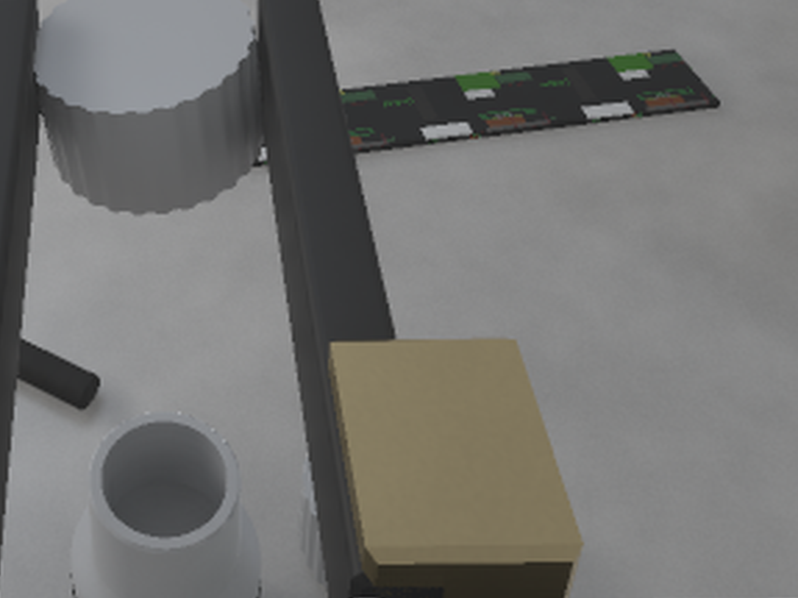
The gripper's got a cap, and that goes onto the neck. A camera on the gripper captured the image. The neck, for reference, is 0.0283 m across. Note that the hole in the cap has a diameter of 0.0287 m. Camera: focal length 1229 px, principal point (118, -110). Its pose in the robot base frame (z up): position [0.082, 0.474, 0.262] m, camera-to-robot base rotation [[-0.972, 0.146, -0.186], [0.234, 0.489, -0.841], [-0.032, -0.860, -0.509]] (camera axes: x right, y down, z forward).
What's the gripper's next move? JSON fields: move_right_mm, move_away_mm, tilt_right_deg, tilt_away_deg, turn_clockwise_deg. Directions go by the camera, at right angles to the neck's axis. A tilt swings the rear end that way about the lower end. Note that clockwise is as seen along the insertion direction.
{"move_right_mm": -0.3, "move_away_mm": -7.1, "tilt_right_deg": 7, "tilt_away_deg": 0, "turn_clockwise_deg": 0}
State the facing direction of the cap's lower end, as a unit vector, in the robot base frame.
[-0.12, 0.03, -0.99]
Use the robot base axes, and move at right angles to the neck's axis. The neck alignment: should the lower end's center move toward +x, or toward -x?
+x
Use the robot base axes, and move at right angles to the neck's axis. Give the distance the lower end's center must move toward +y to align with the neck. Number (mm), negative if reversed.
6.8
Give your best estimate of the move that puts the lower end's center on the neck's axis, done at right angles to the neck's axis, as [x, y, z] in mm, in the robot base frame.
[2.1, 6.8, 0.0]
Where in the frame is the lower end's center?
(158, 134)
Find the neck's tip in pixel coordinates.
(164, 477)
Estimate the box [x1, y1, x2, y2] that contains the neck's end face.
[90, 412, 237, 548]
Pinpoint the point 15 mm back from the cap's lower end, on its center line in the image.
(145, 60)
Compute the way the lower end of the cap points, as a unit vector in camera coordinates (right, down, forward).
[0.16, 0.85, 0.51]
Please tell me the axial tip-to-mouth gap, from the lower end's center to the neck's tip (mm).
76.2 mm
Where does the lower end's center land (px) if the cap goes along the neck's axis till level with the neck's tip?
(165, 442)
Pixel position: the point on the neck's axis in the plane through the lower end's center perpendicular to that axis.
(157, 166)
